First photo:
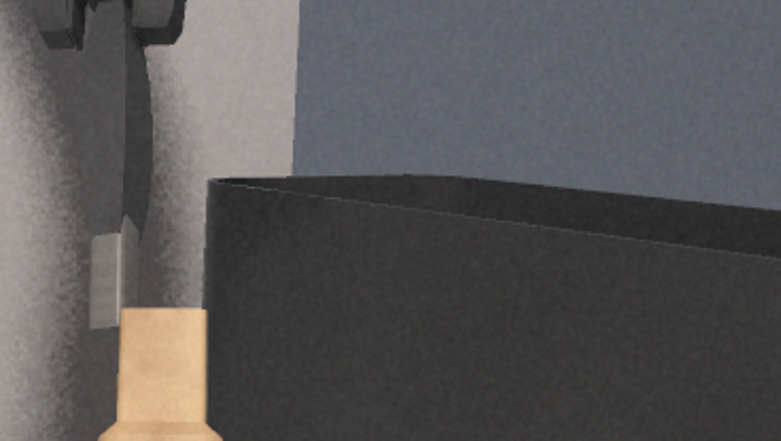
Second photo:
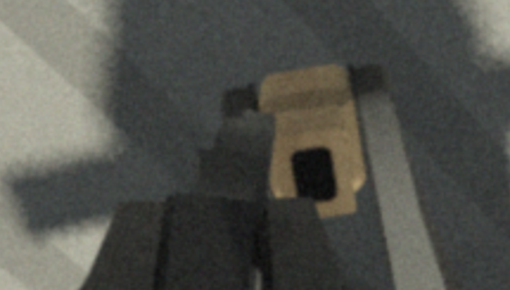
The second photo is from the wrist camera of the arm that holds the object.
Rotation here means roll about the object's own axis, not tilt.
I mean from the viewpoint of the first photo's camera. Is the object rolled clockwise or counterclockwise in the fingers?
Counterclockwise
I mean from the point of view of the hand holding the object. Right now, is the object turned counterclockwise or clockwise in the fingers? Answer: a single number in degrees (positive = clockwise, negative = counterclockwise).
+8
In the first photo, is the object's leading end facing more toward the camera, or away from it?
Toward
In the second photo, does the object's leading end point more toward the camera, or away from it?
Away
